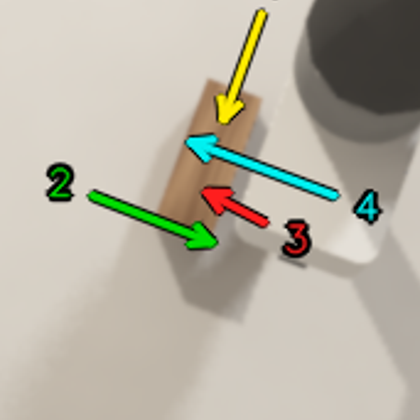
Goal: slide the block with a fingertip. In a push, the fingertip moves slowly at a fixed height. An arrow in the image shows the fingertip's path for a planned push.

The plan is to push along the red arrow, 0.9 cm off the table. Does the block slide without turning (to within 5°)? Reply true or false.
false
